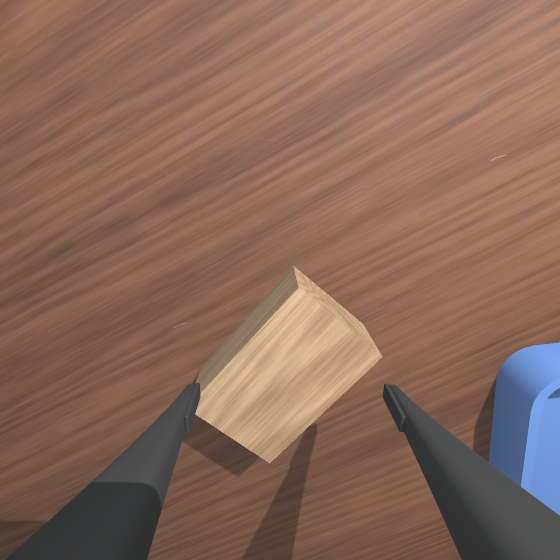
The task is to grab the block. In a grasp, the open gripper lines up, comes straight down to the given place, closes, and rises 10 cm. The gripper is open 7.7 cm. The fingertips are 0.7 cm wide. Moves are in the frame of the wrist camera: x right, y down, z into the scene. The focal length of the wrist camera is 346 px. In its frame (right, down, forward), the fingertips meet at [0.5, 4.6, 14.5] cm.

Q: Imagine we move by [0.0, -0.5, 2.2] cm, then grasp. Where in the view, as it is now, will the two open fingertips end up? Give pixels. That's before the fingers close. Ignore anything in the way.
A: [210, 364] and [370, 364]

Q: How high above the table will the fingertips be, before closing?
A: 2.8 cm

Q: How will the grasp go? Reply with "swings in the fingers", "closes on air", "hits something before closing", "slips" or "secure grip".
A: secure grip

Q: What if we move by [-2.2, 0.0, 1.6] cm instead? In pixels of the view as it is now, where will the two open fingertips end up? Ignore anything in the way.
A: [161, 378] and [326, 379]

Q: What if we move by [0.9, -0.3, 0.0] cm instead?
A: [222, 381] and [404, 382]

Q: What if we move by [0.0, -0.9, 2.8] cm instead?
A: [213, 353] and [366, 354]

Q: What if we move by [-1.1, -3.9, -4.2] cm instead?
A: [129, 302] and [386, 304]

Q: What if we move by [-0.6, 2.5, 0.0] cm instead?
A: [185, 448] and [368, 447]
